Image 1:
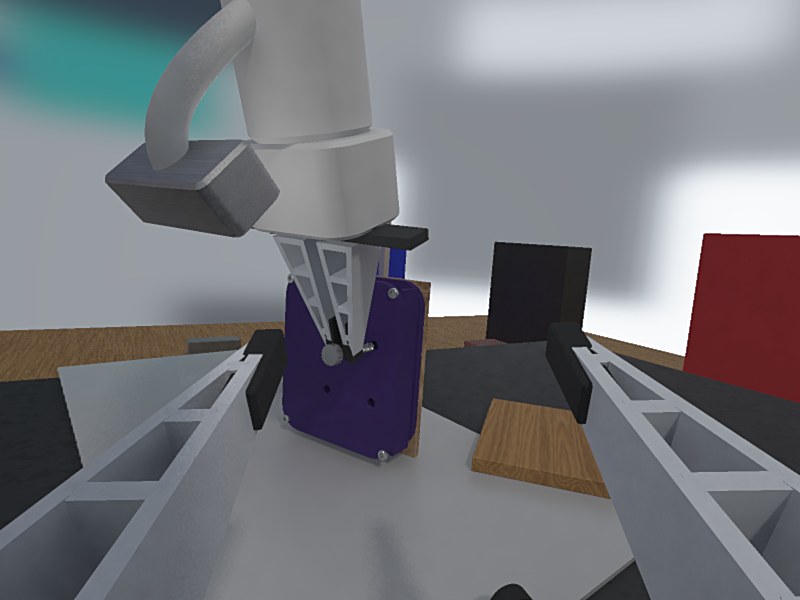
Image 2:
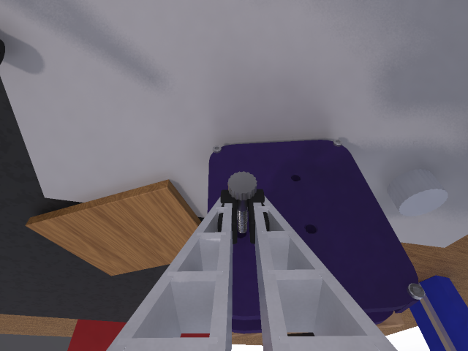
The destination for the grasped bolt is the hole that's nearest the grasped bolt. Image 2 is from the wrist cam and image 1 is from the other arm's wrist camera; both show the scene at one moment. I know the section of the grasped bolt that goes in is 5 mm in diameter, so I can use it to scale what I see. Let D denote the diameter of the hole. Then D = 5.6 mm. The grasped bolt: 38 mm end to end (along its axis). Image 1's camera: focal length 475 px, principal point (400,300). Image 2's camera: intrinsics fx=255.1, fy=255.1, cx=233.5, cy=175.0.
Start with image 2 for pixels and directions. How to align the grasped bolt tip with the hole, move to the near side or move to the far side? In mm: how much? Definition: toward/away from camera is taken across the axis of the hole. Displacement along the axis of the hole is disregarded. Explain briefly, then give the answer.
Image 2: tip at (242,229), hole at (240,232)
Image 1: tip at (370,347), hole at (374,345)
Let g be the gap along the axis, d the offset away from image 2's camera, and s the offset to the right in image 2
s ≈ 1.0 mm
In image 2 it looks 1.6 mm out along the axis: 0.52 g + 0.85 d - 0.01 s = 1.6
In image 1 it looks 0.3 mm across the axis (down is positive): 0.91 d - 0.42 s = 0.3
Solving: g = 1.8 mm, d = 0.8 mm
Answer: near side, 0.8 mm

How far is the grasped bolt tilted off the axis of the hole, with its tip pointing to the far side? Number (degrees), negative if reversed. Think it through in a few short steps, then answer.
Tip at (242,229)
30 mm back along its center line: (242,193)
If it were straight, that would be at (242,191)
The difference has a component of 2.1 px to the near side
At about 1.77 px/mm, that's 2.1 / 1.77 = 1.2 mm
Its rear end leans asin(1.2 / 30) = 2° that way, so its tip points to the far side
Answer: 2

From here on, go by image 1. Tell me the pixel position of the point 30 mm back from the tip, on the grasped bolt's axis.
(338,353)

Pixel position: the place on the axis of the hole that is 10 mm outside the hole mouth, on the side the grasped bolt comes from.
(364,348)

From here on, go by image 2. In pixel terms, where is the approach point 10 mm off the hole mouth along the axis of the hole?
(240,221)

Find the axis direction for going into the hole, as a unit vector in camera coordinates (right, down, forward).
[0.03, 0.69, 0.72]

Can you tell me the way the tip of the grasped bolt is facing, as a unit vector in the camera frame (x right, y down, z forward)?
[0.02, 0.67, 0.75]

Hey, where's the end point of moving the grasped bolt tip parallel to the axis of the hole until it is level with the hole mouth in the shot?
(242,231)

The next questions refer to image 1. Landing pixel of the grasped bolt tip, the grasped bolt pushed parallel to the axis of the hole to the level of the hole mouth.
(372,346)

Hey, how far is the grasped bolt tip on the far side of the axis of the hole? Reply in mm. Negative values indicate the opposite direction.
1.2

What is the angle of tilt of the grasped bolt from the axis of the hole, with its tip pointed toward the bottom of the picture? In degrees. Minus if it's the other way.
2

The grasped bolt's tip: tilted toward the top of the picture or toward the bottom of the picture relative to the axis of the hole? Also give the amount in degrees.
down, 2°

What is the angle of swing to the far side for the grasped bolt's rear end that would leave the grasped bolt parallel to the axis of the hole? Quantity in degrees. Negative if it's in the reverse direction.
1
